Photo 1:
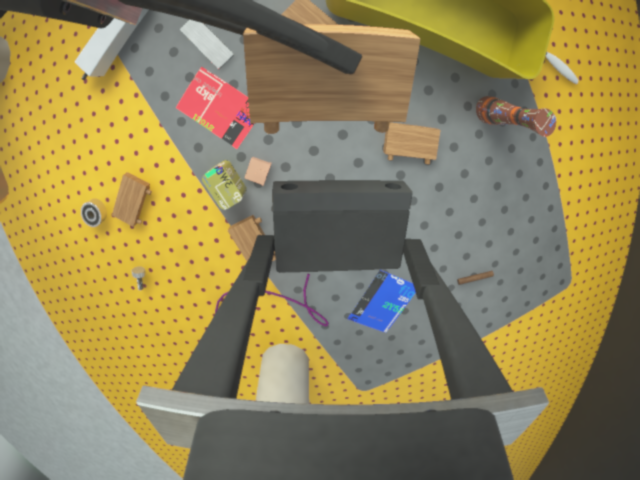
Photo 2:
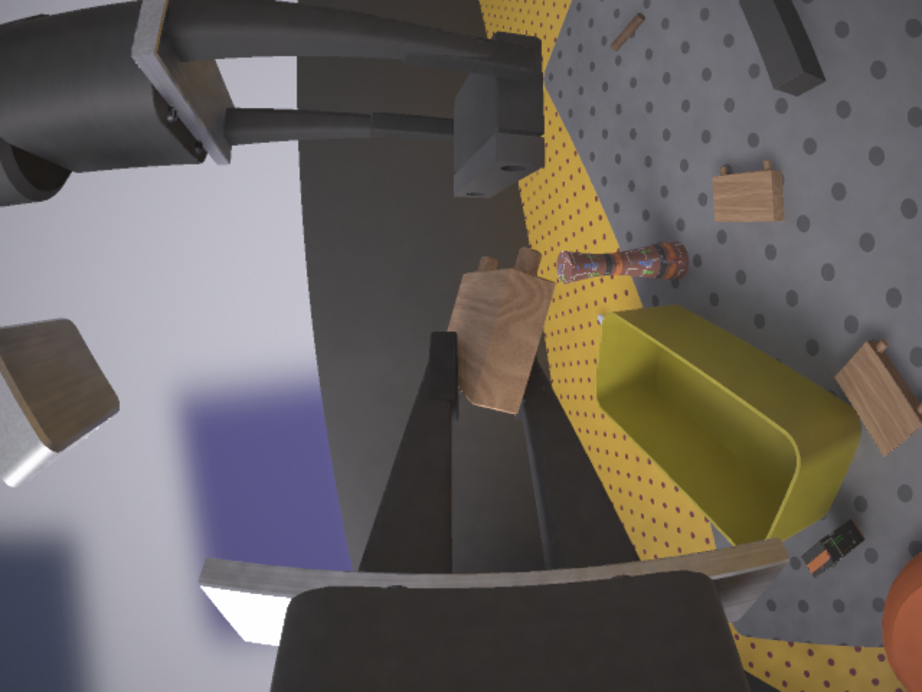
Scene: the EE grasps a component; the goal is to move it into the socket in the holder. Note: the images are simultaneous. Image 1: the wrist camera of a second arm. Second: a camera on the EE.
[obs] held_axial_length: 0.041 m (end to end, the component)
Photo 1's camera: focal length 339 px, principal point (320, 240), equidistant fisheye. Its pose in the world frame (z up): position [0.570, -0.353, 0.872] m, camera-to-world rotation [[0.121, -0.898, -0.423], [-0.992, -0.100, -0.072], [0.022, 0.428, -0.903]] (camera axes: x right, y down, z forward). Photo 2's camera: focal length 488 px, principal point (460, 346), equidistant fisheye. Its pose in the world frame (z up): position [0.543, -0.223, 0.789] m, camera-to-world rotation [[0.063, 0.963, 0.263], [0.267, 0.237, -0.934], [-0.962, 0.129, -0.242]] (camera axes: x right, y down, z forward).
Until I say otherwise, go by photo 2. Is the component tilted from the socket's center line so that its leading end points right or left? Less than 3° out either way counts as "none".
right

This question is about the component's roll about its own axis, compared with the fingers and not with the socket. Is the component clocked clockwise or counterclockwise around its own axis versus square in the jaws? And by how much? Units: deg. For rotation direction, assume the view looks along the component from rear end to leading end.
10.5° clockwise

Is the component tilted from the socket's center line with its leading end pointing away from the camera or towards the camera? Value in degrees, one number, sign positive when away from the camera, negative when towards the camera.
5.1

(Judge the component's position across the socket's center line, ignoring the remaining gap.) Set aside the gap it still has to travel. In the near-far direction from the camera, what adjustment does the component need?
Move it farther from the camera.

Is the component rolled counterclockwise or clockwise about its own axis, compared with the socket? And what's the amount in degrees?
1.2° counterclockwise

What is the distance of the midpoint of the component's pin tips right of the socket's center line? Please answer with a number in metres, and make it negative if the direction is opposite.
0.0049

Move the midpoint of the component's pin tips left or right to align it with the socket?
left
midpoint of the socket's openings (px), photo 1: (342, 186)
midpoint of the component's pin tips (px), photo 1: (327, 129)
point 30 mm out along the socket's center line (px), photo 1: (345, 114)
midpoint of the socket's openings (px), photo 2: (492, 183)
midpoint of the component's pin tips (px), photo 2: (507, 254)
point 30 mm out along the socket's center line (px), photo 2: (491, 277)
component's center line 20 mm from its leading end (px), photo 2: (489, 318)
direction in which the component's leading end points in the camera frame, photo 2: [0.28, -0.96, -0.07]
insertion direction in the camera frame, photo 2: [0.00, -0.99, -0.14]
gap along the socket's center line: 0.0231 m
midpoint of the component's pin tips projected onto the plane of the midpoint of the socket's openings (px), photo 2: (507, 179)
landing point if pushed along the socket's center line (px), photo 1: (326, 183)

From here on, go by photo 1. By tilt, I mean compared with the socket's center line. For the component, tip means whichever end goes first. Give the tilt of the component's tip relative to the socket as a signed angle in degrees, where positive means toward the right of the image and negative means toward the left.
-1.6°
